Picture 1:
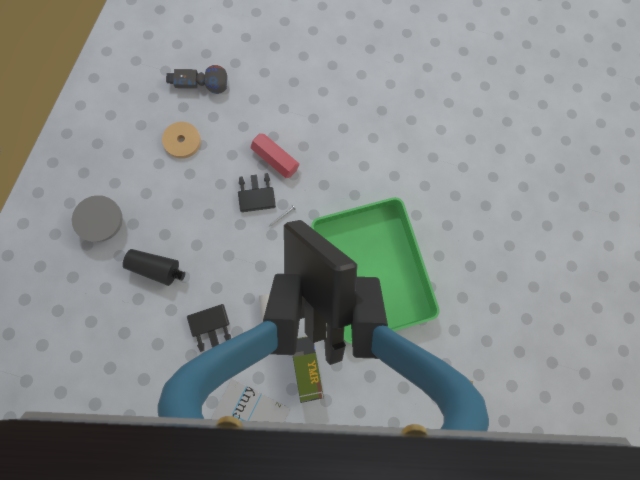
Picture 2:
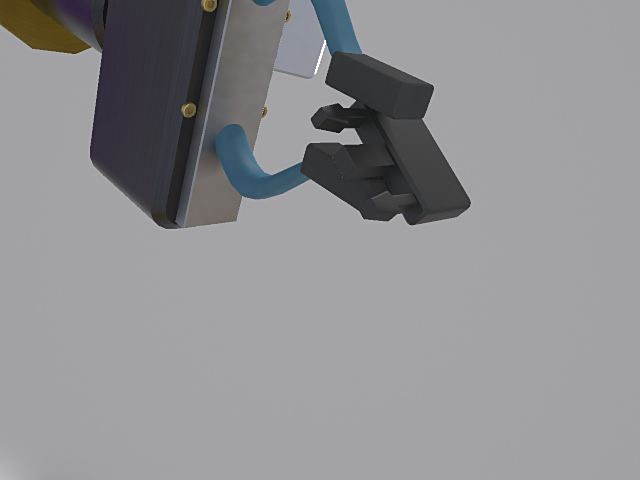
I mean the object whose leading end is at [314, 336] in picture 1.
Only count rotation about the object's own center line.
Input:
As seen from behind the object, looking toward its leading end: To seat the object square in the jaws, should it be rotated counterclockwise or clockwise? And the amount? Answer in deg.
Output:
clockwise, 30°
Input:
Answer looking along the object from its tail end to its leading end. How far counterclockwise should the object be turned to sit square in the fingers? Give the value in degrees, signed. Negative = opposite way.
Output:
-30
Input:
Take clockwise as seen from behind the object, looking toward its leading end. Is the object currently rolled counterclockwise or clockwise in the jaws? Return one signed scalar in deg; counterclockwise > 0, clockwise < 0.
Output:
+30
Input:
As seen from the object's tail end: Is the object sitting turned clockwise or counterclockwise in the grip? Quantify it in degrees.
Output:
counterclockwise, 30°
